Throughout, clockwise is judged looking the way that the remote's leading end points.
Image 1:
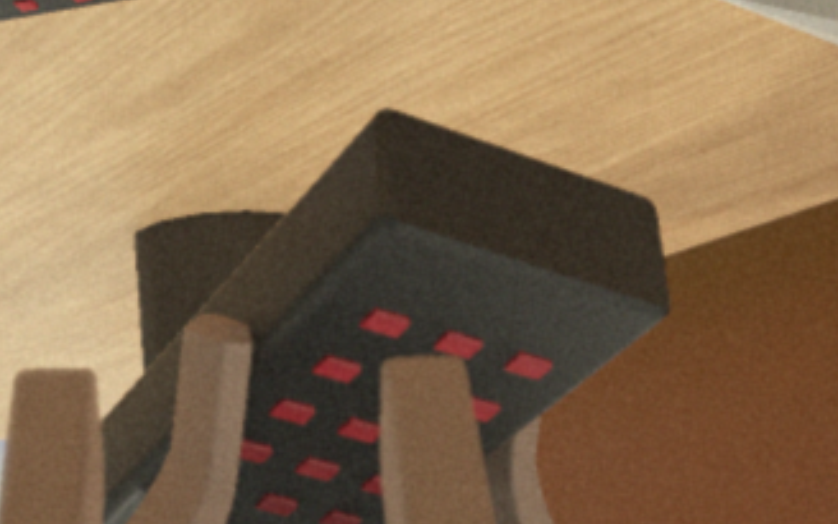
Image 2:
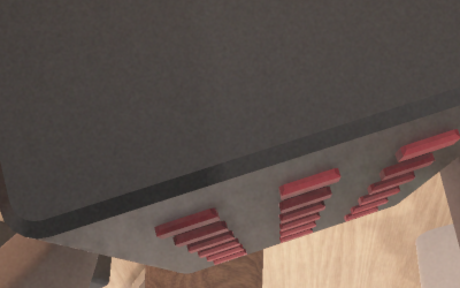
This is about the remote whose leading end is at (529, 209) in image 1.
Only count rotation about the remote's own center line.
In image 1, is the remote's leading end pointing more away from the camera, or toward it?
toward

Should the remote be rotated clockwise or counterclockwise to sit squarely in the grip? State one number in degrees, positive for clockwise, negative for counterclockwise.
16
